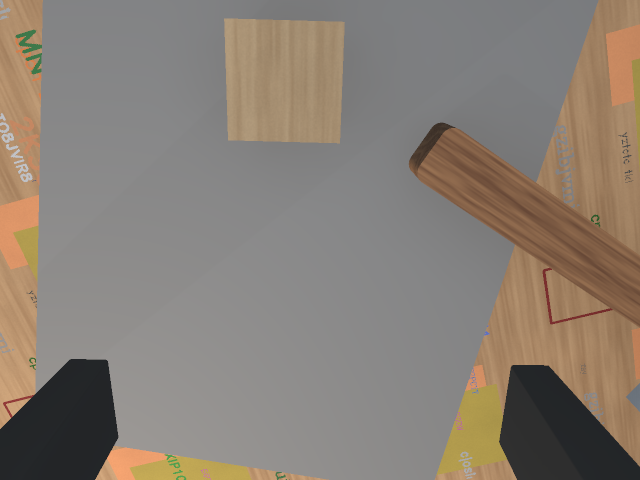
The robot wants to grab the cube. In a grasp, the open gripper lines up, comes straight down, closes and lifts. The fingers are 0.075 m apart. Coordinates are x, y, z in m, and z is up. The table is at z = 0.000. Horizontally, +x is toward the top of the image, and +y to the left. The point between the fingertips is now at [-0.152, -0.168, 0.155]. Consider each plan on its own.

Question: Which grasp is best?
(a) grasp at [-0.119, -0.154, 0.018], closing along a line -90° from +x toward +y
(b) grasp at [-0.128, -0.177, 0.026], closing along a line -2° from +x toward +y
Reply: (a)

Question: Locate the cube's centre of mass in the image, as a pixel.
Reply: [287, 81]

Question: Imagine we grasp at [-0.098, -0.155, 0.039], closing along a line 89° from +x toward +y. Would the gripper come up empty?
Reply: No

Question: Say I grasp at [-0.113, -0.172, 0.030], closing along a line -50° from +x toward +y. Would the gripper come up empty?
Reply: Yes.

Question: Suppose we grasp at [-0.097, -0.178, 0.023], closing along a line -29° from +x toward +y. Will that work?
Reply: No.
